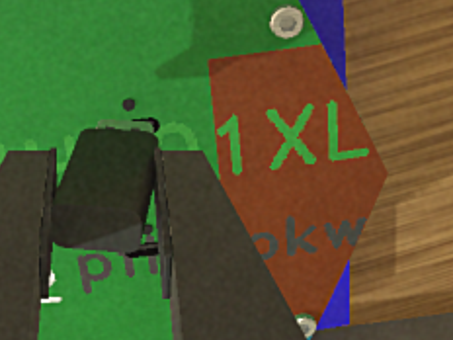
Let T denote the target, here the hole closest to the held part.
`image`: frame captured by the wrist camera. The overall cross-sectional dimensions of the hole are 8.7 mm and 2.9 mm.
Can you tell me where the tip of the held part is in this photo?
x=125, y=127
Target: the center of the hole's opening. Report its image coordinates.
x=132, y=128
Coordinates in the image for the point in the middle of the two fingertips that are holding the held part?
x=105, y=167
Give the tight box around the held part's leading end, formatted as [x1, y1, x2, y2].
[97, 118, 153, 136]
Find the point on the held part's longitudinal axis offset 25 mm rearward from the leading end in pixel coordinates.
x=99, y=212
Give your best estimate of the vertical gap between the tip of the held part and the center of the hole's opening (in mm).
8 mm
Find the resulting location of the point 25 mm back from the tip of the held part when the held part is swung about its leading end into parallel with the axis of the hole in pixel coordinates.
x=128, y=224
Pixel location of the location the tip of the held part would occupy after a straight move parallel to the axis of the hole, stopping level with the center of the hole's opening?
x=124, y=101
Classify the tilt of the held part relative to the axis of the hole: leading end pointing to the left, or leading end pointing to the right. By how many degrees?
right, 8°
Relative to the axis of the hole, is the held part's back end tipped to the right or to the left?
left
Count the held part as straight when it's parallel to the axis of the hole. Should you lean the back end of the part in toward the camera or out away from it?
away
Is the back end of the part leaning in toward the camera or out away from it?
toward
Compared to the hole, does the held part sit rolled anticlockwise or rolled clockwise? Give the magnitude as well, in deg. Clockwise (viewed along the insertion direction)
clockwise, 8°
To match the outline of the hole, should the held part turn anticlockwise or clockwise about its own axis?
anticlockwise
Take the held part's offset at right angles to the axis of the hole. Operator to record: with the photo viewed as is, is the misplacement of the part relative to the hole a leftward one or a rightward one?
Leftward
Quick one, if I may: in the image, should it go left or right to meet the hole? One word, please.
right
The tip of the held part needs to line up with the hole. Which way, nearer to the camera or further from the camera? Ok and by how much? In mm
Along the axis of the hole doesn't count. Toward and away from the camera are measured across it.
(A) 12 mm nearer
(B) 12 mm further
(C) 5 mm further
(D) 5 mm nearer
C
